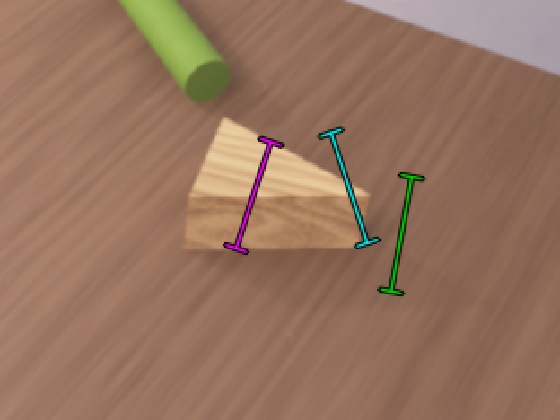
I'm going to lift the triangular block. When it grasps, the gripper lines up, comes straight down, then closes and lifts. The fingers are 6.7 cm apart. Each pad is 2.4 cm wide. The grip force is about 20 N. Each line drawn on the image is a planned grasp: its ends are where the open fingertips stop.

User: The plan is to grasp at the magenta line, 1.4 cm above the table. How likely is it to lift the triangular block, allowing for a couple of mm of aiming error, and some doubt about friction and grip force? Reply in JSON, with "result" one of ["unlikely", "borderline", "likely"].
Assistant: {"result": "likely"}
